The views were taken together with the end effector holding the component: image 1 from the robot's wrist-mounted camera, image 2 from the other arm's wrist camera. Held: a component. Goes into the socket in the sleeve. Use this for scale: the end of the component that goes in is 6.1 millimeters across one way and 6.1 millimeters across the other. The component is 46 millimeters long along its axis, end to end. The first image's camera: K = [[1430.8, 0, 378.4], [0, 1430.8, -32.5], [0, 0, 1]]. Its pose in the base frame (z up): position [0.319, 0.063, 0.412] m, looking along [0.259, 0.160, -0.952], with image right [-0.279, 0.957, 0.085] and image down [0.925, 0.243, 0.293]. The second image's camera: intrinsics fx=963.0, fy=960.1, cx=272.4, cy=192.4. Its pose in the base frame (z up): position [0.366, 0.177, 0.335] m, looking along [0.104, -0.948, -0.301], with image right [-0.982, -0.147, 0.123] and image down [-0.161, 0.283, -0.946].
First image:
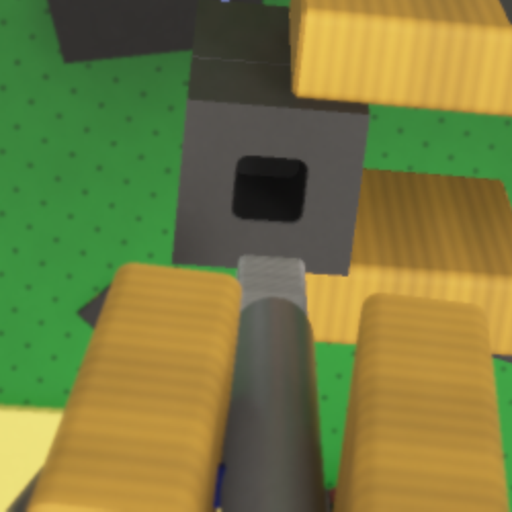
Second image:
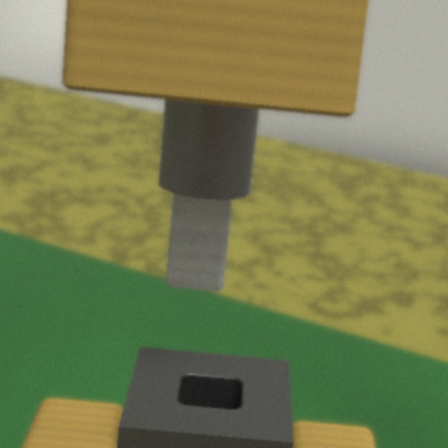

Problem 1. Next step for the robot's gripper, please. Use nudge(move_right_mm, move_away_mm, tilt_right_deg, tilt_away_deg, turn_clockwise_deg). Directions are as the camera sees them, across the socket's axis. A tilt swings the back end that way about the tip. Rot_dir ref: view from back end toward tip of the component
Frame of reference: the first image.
nudge(0.3, -2.9, 0, 0, 0)

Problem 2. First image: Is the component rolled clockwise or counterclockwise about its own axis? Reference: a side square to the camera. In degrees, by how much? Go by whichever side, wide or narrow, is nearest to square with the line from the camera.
Clockwise, 7°

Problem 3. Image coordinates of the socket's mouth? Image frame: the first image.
[269, 190]

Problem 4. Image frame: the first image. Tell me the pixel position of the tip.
[268, 284]

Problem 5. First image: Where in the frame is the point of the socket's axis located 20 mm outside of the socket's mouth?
[272, 293]

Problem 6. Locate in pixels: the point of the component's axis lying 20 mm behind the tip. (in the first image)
[271, 414]

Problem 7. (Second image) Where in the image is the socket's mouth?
[210, 390]

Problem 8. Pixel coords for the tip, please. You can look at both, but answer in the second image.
[195, 278]

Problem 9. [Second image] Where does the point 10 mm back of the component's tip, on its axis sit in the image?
[204, 191]

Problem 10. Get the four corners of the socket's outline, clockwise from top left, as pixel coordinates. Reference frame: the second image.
[182, 373], [242, 378], [241, 409], [177, 403]

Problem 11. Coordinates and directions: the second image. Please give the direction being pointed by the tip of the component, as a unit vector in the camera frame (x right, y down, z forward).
[-0.11, 0.95, 0.30]

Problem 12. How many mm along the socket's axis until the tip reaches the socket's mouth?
13.6 mm

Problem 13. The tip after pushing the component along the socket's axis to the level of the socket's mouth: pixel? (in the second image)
[185, 388]

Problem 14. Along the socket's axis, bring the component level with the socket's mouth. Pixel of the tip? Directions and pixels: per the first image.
[267, 215]
